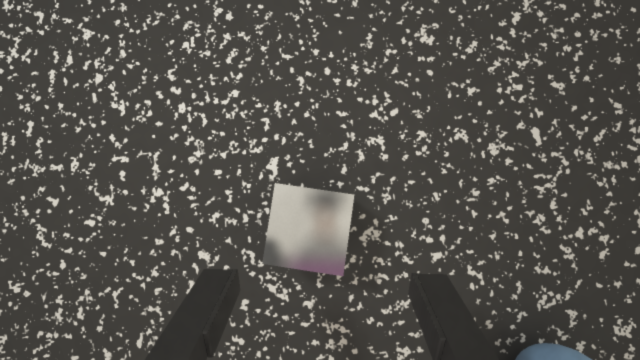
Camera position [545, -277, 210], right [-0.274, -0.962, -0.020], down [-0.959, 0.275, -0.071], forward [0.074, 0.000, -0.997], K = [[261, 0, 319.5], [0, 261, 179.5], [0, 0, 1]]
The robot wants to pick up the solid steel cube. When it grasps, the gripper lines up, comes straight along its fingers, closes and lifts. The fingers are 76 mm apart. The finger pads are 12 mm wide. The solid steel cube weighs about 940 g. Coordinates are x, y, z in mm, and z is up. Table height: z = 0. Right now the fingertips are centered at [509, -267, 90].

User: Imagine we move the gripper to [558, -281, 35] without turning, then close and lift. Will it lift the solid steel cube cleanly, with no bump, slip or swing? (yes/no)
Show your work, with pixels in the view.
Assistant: Open fingertips: [268, 177] and [382, 178]
Their height above the table: 35 mm
Way in: clear.
The fingers overlap it by 19 mm from their tips.
They meet a corner or a slope.
That's too steep for friction to hold.
Answer: no

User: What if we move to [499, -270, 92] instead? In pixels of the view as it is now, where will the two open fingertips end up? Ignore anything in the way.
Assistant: [251, 301] and [425, 306]

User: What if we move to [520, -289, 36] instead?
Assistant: [294, 228] and [410, 230]

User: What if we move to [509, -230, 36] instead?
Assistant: [212, 269] and [327, 272]

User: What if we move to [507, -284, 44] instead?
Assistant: [290, 252] and [412, 255]
